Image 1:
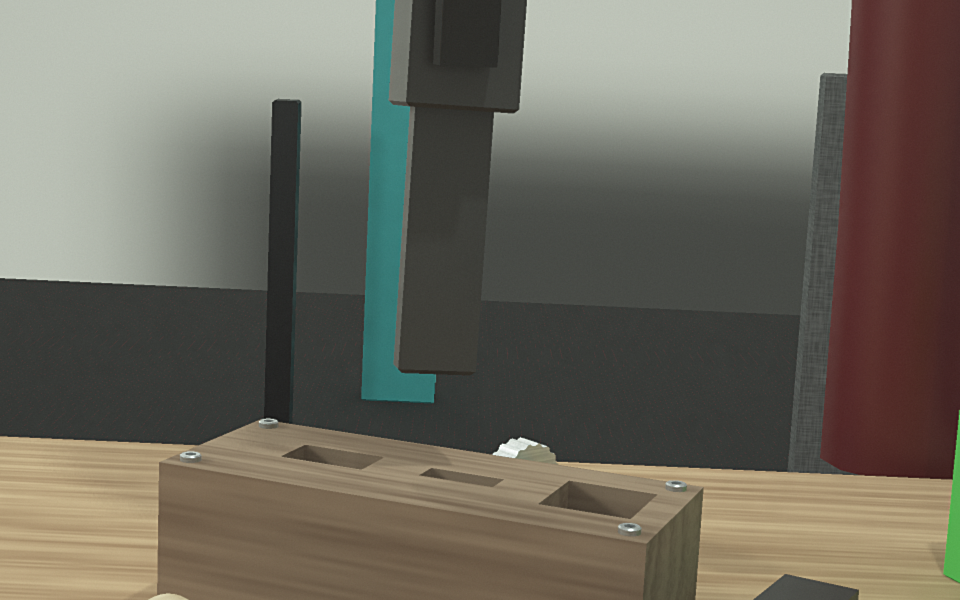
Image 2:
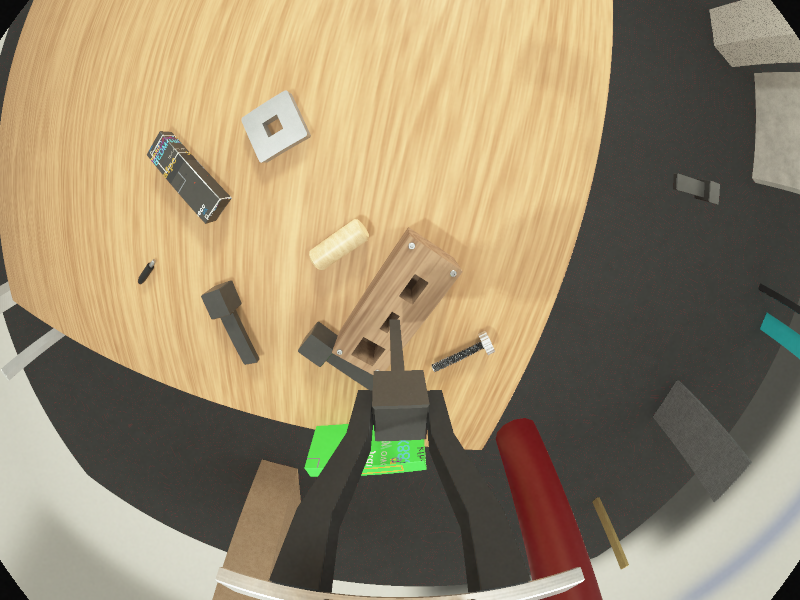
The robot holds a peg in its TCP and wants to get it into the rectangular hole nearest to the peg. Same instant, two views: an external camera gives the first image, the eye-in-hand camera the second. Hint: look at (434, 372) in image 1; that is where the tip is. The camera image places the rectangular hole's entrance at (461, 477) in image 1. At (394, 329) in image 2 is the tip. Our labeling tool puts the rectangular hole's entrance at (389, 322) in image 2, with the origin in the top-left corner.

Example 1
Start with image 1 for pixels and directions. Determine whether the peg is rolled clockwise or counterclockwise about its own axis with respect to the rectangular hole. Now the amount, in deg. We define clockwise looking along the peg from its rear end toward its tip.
33 degrees counterclockwise
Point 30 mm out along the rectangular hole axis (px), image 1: (467, 356)
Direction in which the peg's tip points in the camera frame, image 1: [-0.07, 0.99, 0.12]
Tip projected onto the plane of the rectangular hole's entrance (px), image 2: (395, 315)
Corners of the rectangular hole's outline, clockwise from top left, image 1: (418, 475), (431, 467), (504, 479), (492, 487)
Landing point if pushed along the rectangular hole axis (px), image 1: (429, 472)
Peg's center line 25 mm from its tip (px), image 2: (395, 349)
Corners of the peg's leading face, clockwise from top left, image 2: (391, 320), (398, 320), (398, 339), (391, 339)
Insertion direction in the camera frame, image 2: [0.00, -0.40, 0.92]

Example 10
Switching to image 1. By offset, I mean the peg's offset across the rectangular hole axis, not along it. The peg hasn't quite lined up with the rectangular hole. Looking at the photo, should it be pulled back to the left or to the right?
It should be pulled back to the right.

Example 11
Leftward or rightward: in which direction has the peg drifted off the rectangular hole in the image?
Leftward

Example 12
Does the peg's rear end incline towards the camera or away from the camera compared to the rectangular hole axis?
Away
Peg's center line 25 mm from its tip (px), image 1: (441, 269)

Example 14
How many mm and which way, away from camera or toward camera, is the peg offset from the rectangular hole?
3 mm away from the camera.

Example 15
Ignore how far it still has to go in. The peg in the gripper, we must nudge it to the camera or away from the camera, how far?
To the camera, 3 mm.
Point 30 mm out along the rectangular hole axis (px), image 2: (388, 341)
